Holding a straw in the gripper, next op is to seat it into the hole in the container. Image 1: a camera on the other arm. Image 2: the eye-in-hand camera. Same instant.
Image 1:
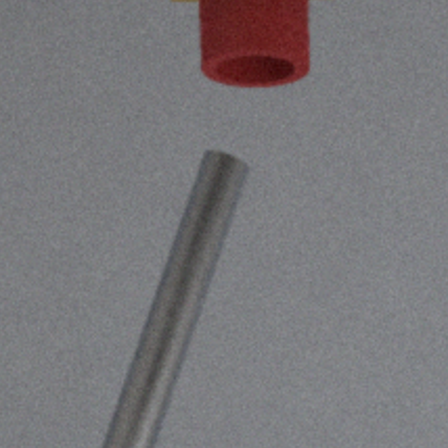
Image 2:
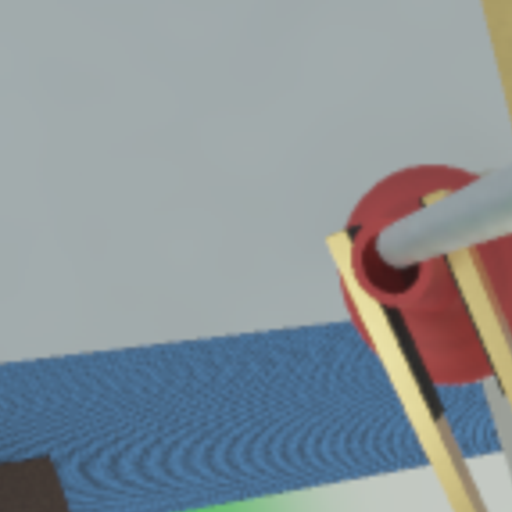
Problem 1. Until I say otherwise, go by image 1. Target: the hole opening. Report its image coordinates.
(255, 70)

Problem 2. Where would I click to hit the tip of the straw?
(227, 161)

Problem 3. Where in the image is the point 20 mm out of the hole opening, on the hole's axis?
(261, 240)

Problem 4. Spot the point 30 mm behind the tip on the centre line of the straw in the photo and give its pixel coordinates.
(144, 399)

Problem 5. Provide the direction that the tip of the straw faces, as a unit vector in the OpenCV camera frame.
[0.31, -0.95, 0.08]

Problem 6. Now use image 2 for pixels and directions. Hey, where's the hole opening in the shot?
(391, 263)

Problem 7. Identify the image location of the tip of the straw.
(397, 246)

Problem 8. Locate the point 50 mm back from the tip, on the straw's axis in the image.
(469, 216)

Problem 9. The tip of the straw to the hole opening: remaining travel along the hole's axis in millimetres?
11 mm

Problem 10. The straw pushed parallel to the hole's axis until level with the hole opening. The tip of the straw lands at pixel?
(411, 251)

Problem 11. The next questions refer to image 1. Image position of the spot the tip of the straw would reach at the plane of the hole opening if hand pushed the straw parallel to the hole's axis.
(224, 72)

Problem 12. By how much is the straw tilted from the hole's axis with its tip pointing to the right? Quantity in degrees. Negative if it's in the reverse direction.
20

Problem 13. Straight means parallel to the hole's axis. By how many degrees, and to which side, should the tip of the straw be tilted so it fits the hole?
20° to the left

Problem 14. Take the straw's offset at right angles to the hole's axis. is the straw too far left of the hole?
yes

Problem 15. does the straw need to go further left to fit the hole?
no

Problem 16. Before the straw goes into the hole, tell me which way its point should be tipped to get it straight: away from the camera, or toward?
Toward

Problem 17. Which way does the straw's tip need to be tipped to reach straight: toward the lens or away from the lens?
Toward the lens, by 7°.
